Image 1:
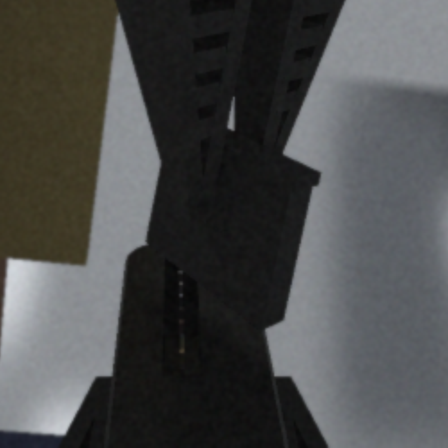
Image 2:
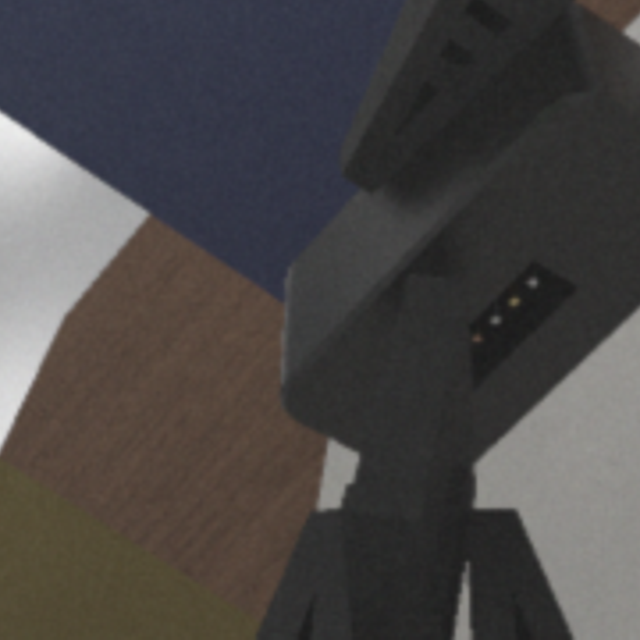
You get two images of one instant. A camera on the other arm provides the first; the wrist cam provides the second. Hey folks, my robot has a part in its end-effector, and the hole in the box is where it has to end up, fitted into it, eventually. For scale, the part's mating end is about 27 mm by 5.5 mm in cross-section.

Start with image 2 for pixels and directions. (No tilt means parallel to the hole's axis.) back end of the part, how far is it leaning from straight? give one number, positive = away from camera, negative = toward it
-2°
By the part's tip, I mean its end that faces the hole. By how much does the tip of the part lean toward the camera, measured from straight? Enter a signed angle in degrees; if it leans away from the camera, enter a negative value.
-2°
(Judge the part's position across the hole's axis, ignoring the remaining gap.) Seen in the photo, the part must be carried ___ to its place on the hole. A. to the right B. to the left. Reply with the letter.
A
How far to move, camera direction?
3.7 mm away from the camera.
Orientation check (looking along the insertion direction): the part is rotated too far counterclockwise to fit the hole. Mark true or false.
True
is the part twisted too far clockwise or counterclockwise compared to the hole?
counterclockwise
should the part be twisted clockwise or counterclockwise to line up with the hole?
clockwise
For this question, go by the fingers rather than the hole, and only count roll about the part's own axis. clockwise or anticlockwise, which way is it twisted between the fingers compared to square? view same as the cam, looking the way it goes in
anticlockwise
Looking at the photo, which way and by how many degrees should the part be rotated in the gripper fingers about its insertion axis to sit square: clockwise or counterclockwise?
clockwise, 2°
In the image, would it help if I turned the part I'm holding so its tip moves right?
No
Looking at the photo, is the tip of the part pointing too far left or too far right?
It's pointing too far right.
